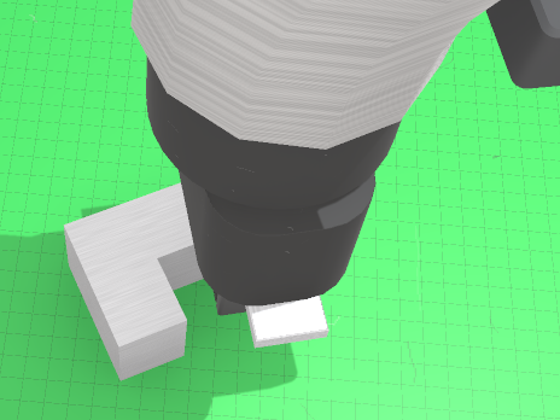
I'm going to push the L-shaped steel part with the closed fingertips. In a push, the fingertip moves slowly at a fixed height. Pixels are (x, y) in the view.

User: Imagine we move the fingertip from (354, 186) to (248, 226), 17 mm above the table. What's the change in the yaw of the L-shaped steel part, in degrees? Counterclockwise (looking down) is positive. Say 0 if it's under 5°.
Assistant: 0
